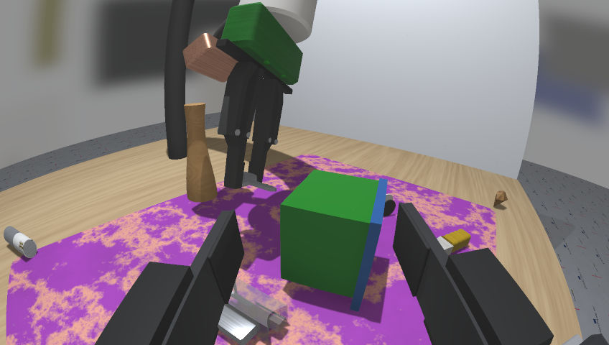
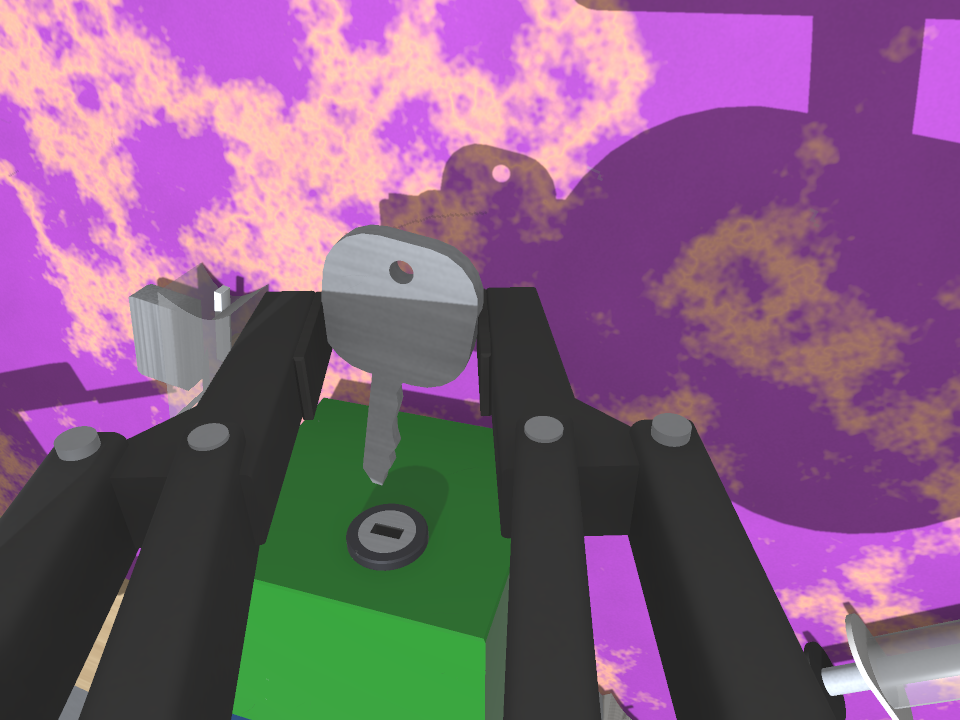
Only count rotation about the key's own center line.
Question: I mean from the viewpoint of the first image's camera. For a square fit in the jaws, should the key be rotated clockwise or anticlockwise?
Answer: Clockwise

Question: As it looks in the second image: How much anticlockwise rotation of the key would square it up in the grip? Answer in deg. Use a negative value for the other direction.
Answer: 16
